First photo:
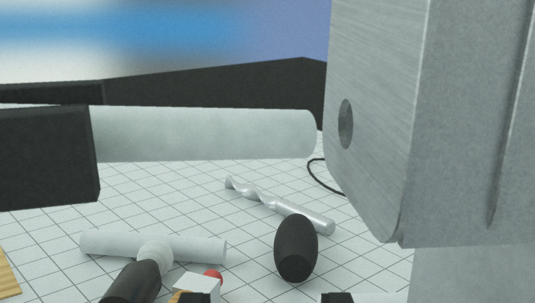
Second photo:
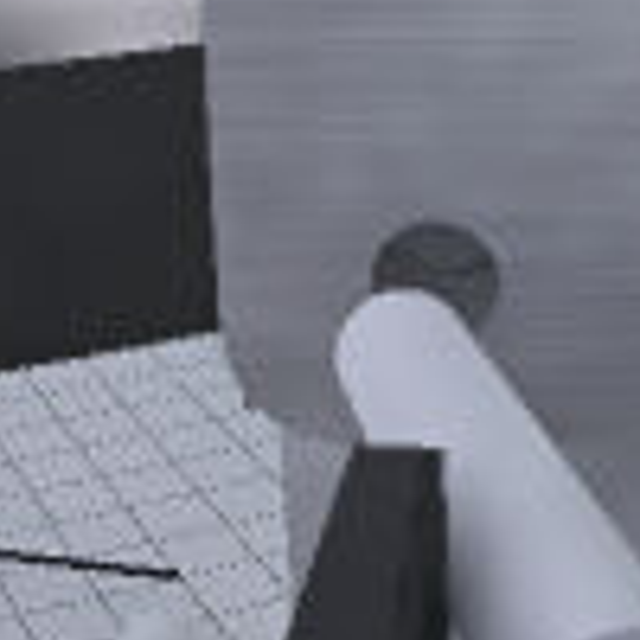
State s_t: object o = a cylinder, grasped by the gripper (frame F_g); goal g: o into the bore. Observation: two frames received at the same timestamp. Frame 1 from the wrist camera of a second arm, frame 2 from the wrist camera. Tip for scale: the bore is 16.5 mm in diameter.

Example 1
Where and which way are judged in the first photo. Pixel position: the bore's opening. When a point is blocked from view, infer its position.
(345, 124)

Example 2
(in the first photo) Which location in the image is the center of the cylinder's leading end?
(304, 134)

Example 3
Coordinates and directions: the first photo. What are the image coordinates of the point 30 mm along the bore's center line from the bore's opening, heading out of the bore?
(253, 124)

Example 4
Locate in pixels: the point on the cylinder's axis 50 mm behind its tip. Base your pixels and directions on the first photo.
(154, 134)

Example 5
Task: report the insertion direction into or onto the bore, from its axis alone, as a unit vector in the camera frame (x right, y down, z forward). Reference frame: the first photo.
[0.99, -0.01, 0.16]

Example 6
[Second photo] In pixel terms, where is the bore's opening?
(435, 284)

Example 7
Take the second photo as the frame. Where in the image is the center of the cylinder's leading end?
(402, 353)

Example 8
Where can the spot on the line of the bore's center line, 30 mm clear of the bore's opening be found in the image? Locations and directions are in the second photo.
(414, 380)

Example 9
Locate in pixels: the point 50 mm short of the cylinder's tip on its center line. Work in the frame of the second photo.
(494, 510)

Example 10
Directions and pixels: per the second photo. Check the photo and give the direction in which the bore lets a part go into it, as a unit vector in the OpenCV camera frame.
[0.00, -0.20, 0.98]

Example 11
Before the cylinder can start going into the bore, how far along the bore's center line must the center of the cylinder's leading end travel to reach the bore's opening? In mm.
12.5 mm

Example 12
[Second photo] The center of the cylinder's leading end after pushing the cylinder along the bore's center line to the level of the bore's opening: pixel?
(411, 315)

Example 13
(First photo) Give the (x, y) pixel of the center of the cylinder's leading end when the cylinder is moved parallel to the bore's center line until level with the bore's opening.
(341, 133)

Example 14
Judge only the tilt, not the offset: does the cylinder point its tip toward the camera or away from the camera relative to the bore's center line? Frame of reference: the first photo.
Away

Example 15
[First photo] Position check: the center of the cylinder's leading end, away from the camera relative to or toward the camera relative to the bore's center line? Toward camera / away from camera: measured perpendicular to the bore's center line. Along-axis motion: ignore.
Away

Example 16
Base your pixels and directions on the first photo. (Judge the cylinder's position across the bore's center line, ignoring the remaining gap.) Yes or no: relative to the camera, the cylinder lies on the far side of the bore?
Yes

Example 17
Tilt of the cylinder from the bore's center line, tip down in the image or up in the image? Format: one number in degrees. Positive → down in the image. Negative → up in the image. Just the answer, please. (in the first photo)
0
